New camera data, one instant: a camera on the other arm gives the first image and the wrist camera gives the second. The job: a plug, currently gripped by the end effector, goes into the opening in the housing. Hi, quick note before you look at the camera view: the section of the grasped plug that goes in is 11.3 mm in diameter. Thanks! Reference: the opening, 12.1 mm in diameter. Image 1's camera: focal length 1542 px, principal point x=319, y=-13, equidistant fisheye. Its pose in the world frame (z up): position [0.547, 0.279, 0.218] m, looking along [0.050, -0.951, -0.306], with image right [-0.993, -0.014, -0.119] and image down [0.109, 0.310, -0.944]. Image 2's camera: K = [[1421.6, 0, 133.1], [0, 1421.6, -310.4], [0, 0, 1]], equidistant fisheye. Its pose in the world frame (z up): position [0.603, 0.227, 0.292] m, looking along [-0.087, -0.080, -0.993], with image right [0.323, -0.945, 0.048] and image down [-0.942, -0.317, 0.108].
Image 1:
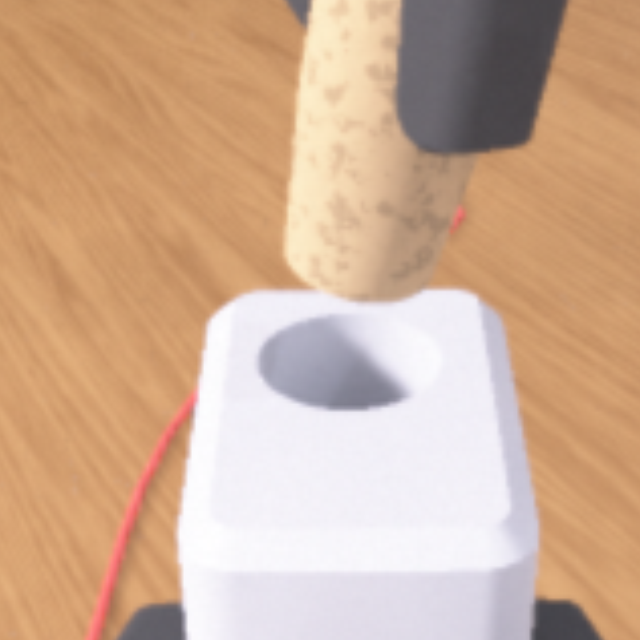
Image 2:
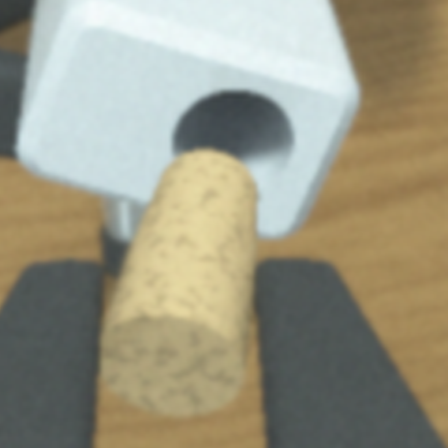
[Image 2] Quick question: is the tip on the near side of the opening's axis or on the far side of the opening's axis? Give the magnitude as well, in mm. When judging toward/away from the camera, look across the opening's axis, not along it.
1 mm to the near side

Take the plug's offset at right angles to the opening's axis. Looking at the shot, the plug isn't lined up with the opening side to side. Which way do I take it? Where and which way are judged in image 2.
Right

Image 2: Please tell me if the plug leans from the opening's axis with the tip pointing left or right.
Right

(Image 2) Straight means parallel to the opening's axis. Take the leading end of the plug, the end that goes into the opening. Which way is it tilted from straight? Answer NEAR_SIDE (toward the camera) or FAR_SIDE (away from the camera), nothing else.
NEAR_SIDE

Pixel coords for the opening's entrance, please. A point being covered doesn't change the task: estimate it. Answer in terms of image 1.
x=348, y=359

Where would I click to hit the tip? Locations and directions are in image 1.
x=359, y=257

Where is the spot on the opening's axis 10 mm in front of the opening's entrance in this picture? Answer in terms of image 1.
x=347, y=225

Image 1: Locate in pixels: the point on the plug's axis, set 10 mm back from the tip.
x=391, y=120

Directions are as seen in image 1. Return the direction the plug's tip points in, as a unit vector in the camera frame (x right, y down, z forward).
[-0.17, 0.88, 0.43]

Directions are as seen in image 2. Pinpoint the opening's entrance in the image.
x=232, y=142

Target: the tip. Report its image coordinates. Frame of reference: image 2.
x=208, y=190

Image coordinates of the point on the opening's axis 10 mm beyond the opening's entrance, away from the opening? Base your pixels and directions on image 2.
x=240, y=196

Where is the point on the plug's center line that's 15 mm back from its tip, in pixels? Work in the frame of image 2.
x=184, y=301

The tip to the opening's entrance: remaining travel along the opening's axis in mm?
9 mm

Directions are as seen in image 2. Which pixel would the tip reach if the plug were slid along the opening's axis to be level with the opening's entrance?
x=203, y=141

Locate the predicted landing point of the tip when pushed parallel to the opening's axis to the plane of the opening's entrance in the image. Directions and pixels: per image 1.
x=360, y=382

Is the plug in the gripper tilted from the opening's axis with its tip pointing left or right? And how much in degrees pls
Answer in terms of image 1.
11° left

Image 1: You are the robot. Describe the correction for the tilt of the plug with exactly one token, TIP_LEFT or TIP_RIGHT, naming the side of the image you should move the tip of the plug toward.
TIP_RIGHT
